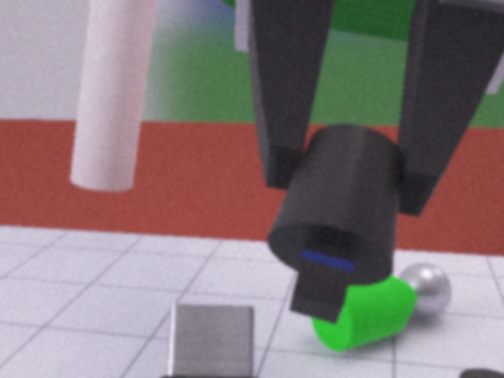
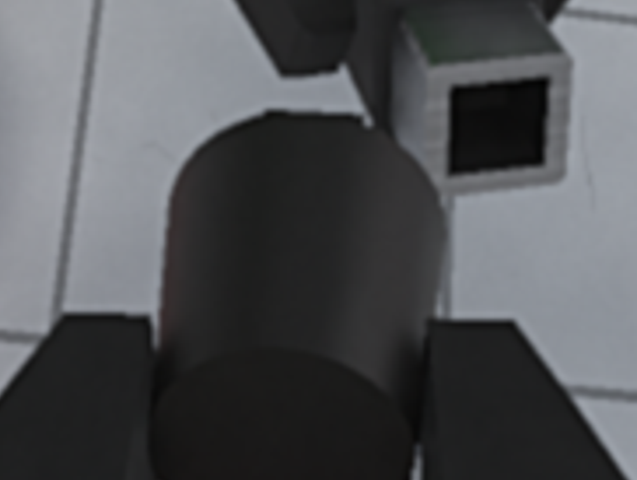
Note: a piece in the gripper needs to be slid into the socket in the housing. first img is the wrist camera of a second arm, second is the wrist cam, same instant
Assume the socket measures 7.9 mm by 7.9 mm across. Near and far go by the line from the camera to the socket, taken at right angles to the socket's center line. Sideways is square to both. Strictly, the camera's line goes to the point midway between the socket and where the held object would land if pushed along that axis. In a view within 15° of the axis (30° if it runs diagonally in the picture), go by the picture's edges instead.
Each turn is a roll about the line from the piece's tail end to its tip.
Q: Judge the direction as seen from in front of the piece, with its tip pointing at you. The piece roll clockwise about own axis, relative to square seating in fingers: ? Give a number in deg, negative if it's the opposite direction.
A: 0

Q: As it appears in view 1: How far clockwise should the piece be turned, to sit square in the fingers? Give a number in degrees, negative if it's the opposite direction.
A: 0
